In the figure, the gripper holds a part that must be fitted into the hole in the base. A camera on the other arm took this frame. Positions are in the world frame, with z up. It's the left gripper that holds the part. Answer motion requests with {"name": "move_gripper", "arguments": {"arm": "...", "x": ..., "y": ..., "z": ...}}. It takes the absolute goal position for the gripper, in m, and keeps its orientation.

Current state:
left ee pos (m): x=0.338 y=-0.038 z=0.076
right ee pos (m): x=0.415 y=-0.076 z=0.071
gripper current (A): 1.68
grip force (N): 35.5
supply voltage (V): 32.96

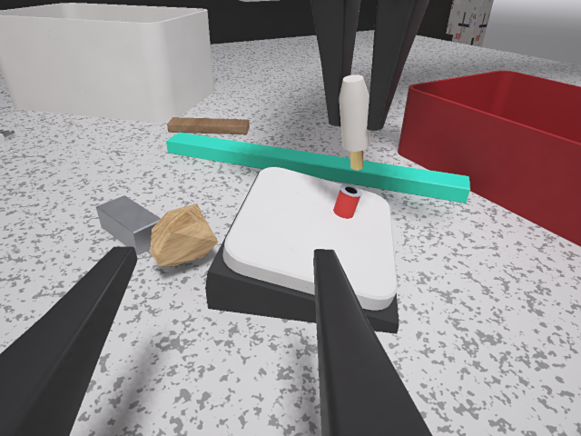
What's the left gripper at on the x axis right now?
0.338 m
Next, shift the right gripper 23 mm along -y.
{"name": "move_gripper", "arguments": {"arm": "right", "x": 0.415, "y": -0.099, "z": 0.071}}
